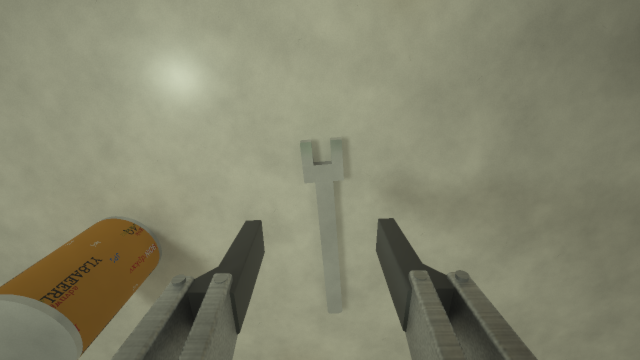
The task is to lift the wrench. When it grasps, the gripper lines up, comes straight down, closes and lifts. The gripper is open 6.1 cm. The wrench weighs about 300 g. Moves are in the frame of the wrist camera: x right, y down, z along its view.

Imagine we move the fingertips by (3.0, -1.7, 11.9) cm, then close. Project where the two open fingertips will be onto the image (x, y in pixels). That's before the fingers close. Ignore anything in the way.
(319, 194) and (381, 193)

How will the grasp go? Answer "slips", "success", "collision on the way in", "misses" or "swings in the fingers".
collision on the way in

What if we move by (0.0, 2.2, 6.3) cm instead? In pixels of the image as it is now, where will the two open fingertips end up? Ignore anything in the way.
(280, 247) and (359, 246)

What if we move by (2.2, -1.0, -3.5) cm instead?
(299, 230) and (449, 228)
